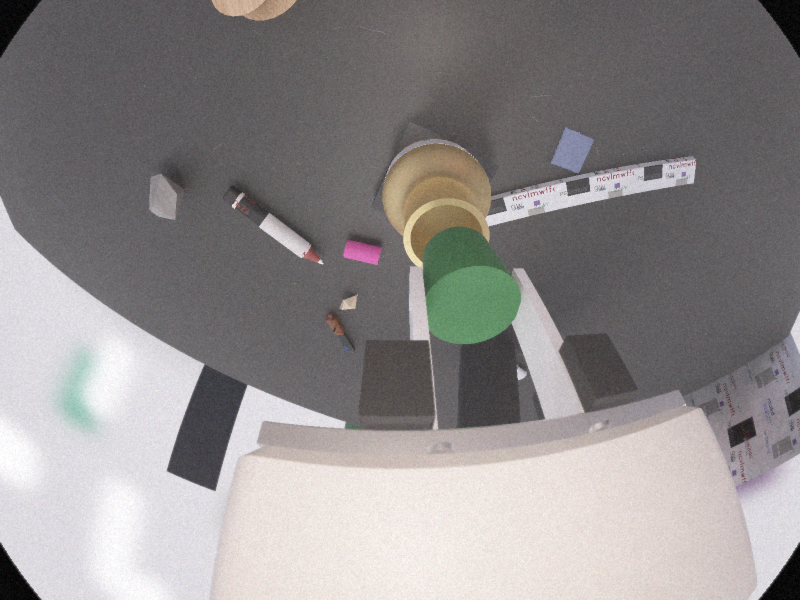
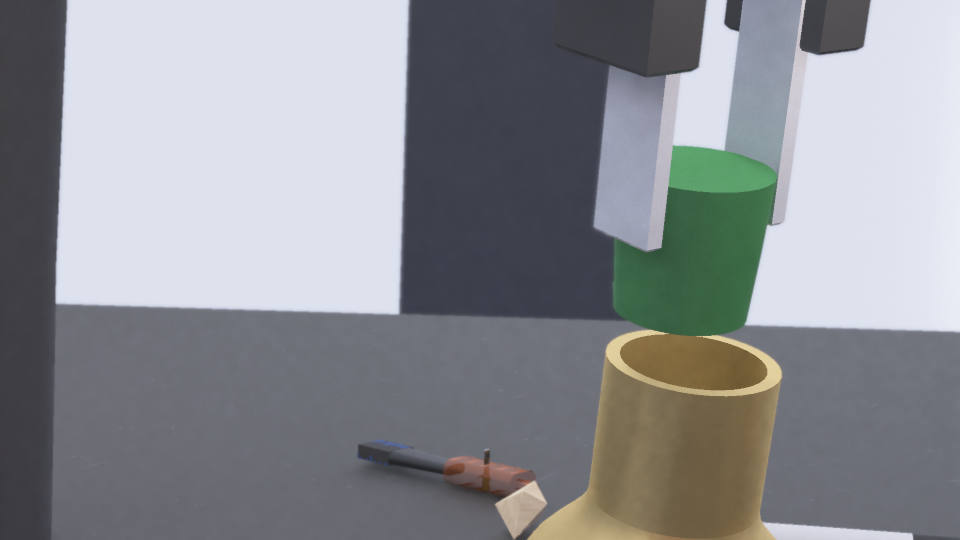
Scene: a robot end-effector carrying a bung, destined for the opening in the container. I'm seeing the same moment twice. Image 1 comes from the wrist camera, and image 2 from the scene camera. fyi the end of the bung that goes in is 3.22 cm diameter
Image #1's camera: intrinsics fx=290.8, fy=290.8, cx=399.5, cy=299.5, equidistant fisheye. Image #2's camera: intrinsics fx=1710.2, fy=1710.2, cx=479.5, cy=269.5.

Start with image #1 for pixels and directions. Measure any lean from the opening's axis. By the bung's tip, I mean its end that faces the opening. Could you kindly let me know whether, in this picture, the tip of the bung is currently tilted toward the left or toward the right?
The tip is tilted toward the left.

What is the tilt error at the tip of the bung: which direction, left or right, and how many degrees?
Left, 2°

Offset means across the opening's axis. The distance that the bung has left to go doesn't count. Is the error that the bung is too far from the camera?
Yes

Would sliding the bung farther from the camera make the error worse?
Yes
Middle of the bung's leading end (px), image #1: (457, 258)
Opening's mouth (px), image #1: (446, 239)
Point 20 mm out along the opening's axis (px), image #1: (452, 262)
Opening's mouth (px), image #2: (693, 361)
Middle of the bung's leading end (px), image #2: (680, 310)
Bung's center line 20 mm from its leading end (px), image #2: (690, 224)
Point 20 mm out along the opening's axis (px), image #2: (705, 276)
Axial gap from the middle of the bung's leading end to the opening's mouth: 11.7 mm
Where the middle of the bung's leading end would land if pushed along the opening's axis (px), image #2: (673, 359)
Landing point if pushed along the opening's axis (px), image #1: (454, 245)
